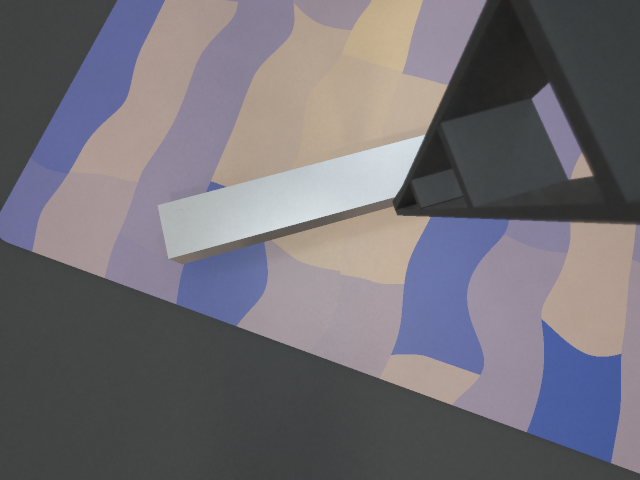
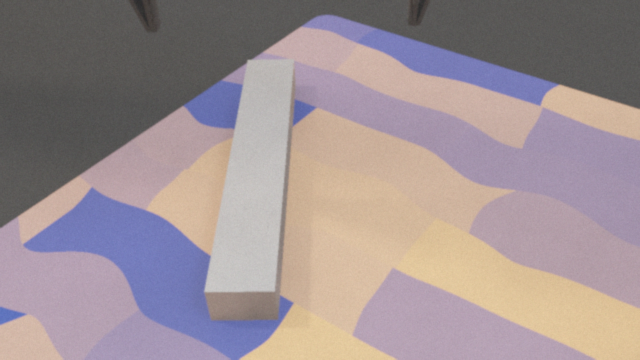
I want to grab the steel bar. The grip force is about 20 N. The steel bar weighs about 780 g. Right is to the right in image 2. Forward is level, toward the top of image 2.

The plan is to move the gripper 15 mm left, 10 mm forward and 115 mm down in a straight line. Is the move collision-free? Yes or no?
No
